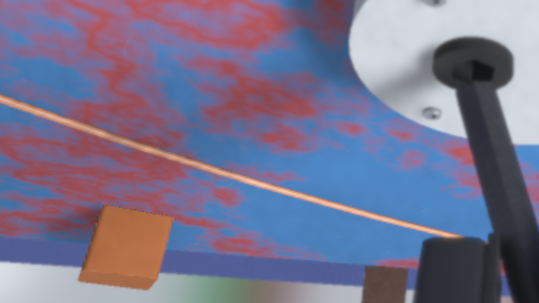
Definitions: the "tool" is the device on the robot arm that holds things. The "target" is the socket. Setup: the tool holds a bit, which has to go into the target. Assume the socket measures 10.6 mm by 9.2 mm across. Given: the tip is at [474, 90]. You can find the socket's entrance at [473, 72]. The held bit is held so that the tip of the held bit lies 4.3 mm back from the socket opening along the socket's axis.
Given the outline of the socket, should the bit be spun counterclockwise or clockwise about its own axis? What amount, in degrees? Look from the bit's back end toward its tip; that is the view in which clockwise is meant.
8 deg clockwise
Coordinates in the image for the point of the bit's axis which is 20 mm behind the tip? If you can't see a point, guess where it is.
[498, 171]
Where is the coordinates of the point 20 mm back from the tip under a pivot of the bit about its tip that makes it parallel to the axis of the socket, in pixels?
[470, 174]
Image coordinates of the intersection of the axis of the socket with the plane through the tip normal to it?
[472, 89]
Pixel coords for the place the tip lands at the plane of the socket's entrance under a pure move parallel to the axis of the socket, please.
[475, 73]
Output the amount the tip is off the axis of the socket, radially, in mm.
0.7
